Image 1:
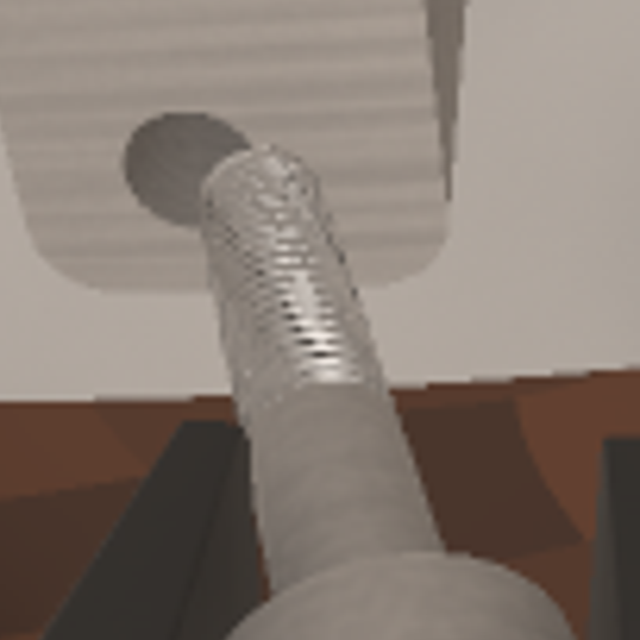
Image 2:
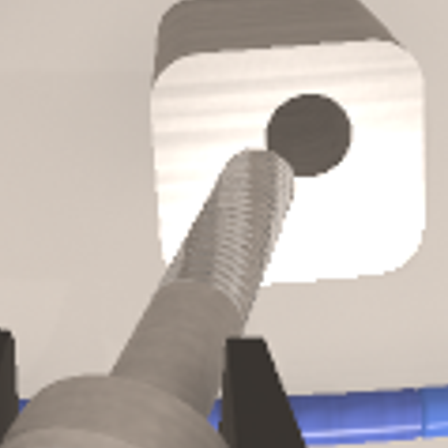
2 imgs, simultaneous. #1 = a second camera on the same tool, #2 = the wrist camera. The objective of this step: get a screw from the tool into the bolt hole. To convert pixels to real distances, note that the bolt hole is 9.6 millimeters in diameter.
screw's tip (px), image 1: [260, 201]
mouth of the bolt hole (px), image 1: [192, 171]
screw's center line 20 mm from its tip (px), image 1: [306, 380]
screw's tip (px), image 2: [259, 181]
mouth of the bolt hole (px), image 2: [309, 136]
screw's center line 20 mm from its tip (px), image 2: [211, 285]
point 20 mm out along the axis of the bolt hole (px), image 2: [336, 206]
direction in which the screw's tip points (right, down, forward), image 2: [0.32, -0.27, 0.91]
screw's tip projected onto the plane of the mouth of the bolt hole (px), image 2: [254, 158]
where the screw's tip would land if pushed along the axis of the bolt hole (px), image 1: [275, 142]
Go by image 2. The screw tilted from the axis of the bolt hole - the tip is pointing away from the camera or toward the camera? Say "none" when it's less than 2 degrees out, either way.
none
